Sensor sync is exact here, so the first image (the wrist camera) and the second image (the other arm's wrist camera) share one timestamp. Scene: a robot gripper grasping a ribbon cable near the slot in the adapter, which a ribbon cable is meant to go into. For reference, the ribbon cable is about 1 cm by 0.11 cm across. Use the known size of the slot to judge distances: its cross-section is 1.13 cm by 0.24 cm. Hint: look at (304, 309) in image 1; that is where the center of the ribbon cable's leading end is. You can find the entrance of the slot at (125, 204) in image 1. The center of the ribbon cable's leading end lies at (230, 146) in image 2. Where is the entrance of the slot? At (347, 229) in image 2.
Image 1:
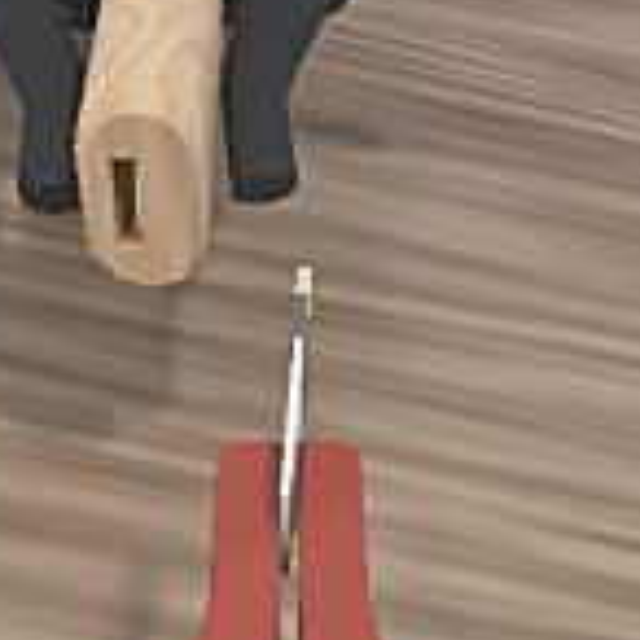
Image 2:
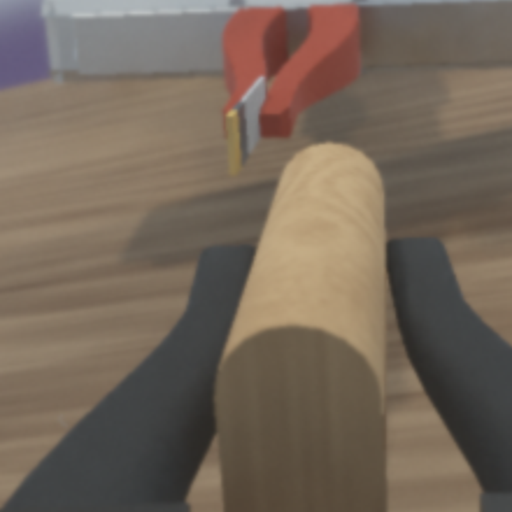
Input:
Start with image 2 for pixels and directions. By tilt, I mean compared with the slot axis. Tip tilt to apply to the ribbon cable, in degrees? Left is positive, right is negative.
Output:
-3.4°
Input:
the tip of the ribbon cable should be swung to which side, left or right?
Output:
right
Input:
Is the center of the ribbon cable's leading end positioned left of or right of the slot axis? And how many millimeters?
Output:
left, 20.1 mm
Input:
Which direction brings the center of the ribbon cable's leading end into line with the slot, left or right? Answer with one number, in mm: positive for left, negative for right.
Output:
-20.1
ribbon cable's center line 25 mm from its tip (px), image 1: (288, 498)
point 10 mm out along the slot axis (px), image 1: (118, 259)
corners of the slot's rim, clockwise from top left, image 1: (110, 160), (132, 160), (140, 245), (119, 245)
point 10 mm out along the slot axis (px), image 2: (349, 203)
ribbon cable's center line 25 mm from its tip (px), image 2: (260, 107)
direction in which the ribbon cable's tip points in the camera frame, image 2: [-0.17, 0.24, -0.95]
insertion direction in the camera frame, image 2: [-0.11, 0.25, -0.96]
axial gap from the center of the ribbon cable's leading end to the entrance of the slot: 24.2 mm
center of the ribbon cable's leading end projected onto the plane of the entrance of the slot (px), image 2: (203, 198)
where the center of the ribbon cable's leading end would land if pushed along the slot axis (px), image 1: (302, 167)
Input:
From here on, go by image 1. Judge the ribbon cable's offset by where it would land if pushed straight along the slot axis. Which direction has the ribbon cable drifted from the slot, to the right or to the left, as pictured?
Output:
It has drifted to the right.
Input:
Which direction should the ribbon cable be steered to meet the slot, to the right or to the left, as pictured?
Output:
It should be steered to the left.
